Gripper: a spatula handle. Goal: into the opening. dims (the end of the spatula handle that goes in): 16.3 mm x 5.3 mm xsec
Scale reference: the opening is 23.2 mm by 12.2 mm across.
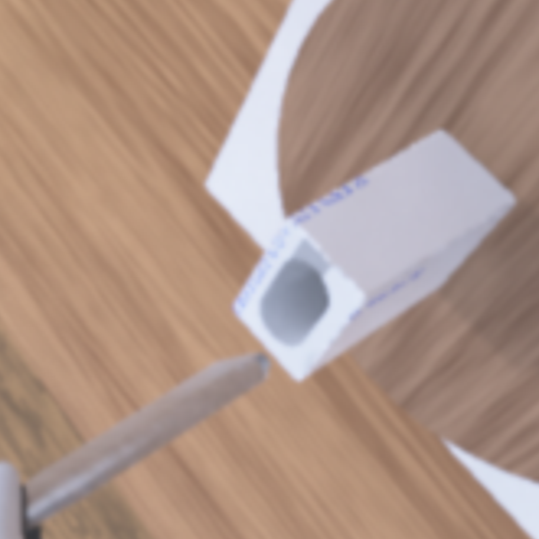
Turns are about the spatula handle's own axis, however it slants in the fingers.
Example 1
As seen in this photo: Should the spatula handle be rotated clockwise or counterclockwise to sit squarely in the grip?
clockwise

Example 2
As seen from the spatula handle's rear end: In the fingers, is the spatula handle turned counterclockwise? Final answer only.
yes
